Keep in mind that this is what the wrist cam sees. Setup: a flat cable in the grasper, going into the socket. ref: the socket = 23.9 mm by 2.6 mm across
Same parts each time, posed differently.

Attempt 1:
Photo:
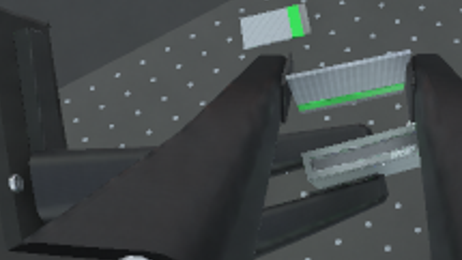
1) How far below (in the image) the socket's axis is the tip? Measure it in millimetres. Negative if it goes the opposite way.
-10.9

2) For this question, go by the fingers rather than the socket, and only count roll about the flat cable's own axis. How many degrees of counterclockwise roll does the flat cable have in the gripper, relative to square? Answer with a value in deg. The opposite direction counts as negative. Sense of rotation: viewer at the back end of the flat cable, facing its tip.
12

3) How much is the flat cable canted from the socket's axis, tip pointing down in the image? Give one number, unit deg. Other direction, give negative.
0

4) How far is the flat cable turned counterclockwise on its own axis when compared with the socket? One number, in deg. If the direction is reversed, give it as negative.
-2

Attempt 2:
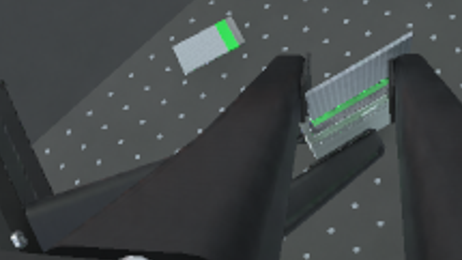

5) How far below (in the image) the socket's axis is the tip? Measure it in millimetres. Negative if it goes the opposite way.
0.2

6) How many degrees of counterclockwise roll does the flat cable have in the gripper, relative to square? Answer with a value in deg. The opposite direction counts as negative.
31

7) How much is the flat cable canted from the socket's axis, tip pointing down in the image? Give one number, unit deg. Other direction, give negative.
0

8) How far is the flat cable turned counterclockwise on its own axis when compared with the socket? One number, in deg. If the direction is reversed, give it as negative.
0

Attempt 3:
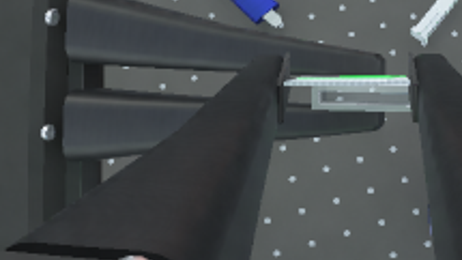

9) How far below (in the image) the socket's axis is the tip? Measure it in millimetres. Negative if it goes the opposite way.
-5.0

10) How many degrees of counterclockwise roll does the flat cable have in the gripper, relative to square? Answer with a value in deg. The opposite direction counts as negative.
0

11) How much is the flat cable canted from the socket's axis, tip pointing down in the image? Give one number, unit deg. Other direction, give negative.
1

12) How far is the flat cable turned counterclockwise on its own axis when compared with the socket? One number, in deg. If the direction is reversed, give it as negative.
2
